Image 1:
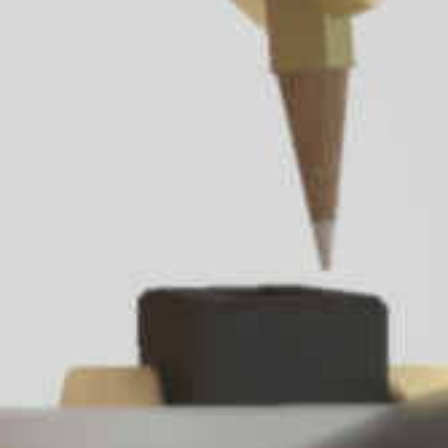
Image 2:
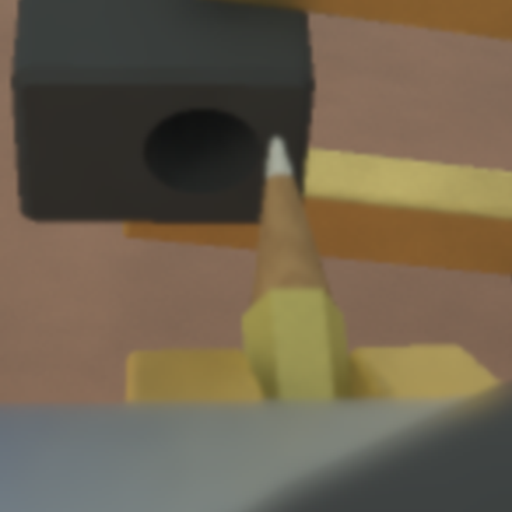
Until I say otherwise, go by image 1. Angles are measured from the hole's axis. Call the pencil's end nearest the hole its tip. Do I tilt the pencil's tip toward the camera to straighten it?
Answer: Yes.

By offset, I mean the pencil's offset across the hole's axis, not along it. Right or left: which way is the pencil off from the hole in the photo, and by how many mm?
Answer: Right, 6.7 mm

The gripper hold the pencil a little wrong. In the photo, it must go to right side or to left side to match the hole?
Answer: Left side

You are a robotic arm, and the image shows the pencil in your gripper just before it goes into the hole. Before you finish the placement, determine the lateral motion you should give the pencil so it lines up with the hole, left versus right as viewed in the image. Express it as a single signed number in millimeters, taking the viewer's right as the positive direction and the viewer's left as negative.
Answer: -6.7 mm

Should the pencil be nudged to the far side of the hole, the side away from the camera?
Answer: Yes

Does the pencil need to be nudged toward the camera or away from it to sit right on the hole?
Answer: Away from it

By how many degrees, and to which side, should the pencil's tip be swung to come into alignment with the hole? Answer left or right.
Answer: 3.0 degrees, left

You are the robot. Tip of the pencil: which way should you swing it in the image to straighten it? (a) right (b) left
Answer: b

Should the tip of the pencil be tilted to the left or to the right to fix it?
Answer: The tip should be tilted to the left.
